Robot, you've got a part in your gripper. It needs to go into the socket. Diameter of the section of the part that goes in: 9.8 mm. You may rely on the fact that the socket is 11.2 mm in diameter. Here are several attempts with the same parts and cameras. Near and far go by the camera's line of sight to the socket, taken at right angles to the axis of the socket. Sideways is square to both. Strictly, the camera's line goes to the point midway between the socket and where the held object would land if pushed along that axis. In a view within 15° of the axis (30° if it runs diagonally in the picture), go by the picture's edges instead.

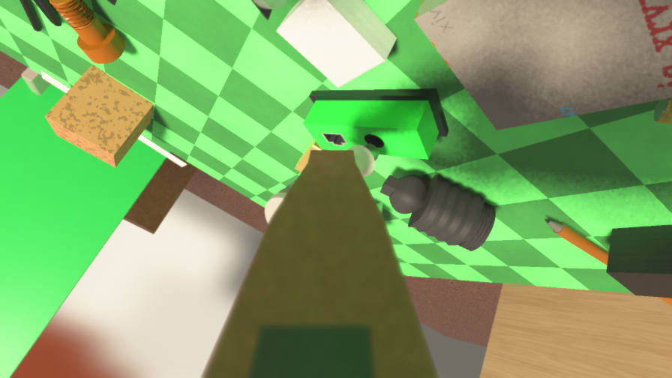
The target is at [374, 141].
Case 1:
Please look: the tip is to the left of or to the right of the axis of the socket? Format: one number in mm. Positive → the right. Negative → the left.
+0.6
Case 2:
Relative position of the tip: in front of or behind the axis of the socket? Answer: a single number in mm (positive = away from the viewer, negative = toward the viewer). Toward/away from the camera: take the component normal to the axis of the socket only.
+1.7
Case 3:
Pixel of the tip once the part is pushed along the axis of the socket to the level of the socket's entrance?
[374, 143]

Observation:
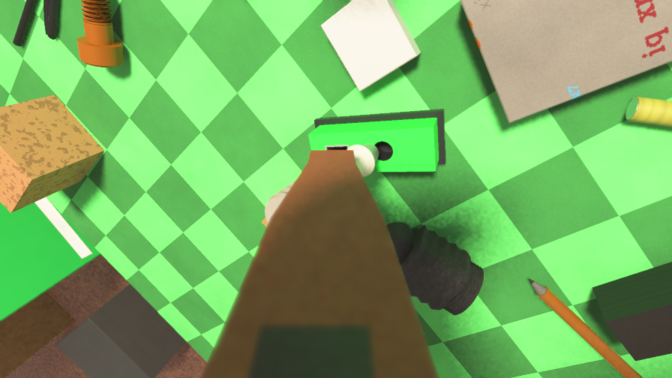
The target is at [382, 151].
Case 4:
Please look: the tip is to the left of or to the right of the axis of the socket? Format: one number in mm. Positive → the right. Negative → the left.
-5.2
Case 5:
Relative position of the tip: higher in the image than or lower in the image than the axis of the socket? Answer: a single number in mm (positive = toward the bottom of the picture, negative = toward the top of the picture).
-1.0
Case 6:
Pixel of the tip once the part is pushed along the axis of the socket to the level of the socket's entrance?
[373, 148]

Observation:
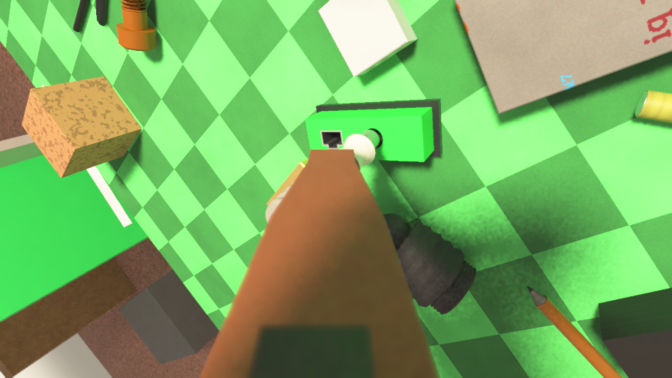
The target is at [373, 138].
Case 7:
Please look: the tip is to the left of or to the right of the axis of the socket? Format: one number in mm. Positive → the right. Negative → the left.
+1.6
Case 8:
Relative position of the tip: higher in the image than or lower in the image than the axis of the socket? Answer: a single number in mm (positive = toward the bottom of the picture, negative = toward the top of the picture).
-2.4
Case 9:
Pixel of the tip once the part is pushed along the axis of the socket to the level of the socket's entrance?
[376, 134]

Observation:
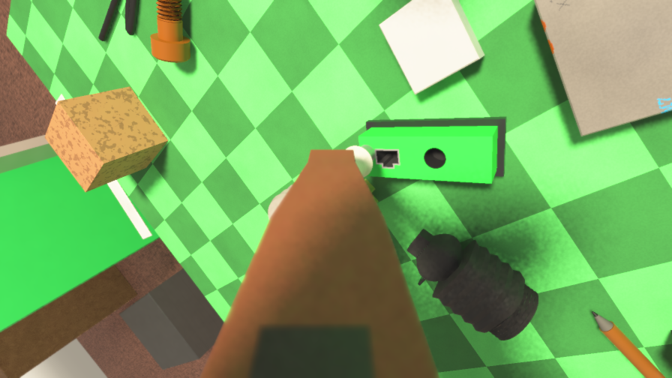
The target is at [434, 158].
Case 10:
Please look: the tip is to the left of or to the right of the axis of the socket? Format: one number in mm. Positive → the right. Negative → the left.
-33.0
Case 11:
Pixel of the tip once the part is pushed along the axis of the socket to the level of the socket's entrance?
[374, 147]

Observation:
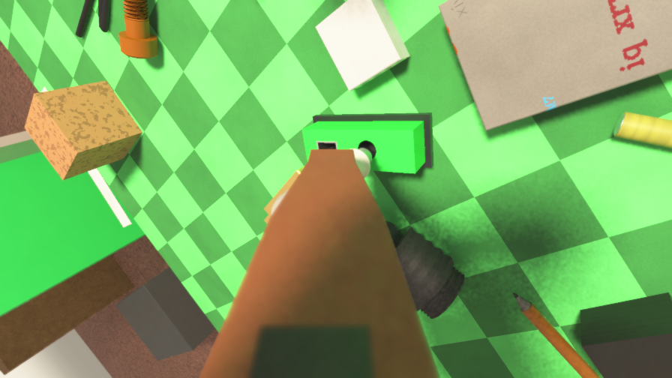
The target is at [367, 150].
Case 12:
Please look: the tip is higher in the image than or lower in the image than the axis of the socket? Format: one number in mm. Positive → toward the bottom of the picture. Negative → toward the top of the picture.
+1.7
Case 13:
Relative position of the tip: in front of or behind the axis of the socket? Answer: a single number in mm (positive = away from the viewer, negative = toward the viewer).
-1.4
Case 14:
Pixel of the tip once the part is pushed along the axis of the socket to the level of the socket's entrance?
[370, 151]

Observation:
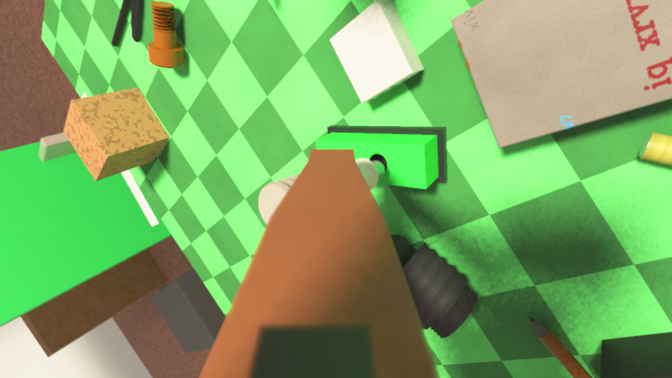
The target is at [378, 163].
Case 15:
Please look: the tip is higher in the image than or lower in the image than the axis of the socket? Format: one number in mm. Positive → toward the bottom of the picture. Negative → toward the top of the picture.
+2.2
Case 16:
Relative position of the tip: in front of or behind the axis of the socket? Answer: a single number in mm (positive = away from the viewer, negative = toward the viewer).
-2.2
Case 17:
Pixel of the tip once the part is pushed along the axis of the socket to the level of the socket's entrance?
[383, 164]

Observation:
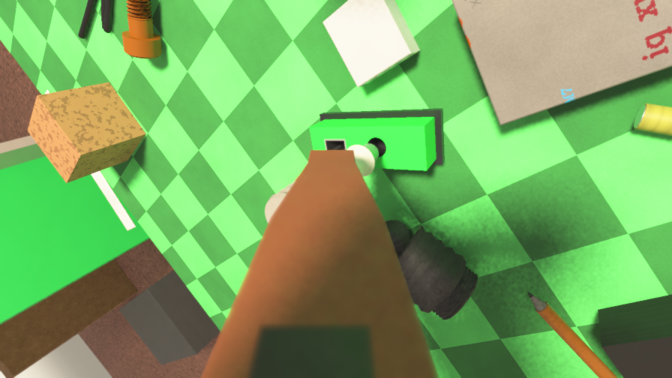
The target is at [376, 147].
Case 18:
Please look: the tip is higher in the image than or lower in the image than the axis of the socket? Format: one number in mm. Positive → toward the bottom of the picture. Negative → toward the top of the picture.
0.0
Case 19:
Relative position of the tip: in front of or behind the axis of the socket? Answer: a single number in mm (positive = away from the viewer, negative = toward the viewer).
0.0
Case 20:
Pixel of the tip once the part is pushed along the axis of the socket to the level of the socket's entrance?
[376, 147]

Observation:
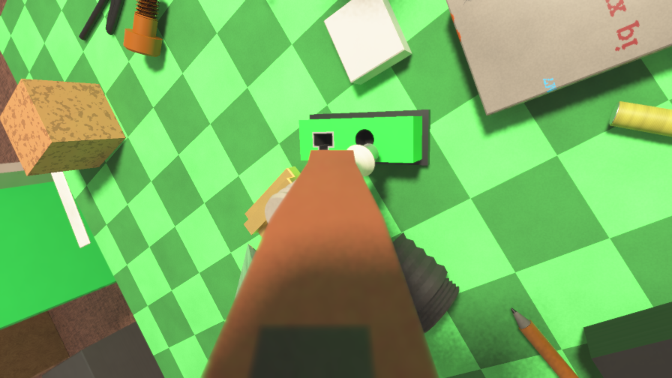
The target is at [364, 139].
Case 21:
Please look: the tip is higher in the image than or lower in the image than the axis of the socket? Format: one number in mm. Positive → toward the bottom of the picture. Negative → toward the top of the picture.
+7.2
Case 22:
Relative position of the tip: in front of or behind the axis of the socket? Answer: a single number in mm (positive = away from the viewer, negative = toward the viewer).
-4.6
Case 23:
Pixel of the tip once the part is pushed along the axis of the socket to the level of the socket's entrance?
[374, 151]
